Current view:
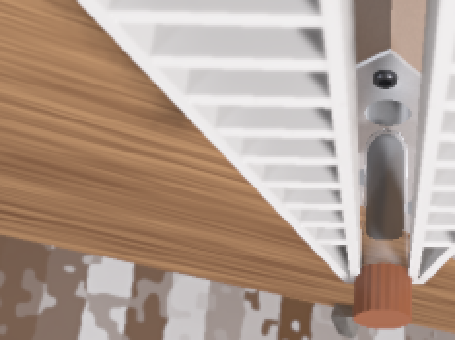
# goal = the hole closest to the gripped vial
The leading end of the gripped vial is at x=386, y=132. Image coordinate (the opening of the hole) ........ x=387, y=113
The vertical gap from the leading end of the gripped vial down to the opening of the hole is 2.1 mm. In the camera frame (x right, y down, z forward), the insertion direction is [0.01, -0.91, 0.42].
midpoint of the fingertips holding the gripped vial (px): x=384, y=272
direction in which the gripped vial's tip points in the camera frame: [0.01, -0.91, 0.42]
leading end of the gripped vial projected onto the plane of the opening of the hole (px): x=386, y=123
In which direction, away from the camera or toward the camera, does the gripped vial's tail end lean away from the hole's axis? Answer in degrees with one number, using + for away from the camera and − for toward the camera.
0
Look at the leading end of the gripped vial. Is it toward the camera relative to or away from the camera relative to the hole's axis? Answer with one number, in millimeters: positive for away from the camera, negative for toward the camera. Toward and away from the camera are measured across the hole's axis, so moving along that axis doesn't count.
3.8
